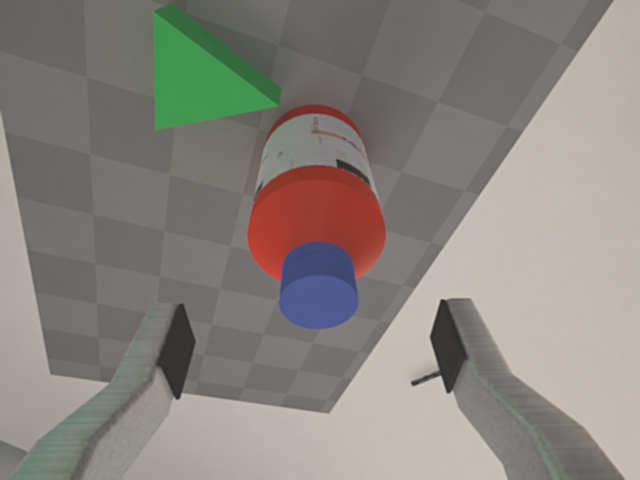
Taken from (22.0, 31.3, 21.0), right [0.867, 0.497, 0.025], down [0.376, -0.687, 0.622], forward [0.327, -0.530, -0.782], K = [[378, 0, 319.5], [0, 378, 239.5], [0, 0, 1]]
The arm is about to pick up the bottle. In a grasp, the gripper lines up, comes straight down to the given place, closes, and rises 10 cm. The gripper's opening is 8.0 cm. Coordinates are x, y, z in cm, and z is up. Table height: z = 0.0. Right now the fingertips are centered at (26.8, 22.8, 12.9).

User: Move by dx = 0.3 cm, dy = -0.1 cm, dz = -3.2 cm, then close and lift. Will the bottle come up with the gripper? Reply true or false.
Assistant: true
